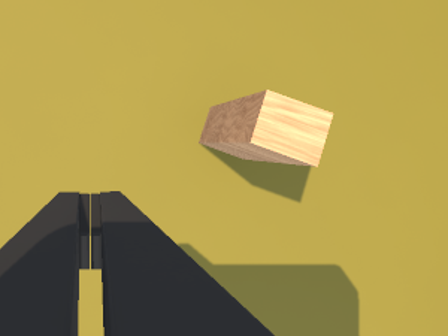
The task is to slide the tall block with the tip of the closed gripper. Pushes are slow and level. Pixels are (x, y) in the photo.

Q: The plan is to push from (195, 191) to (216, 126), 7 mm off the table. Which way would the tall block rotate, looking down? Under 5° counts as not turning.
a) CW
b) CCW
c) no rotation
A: a
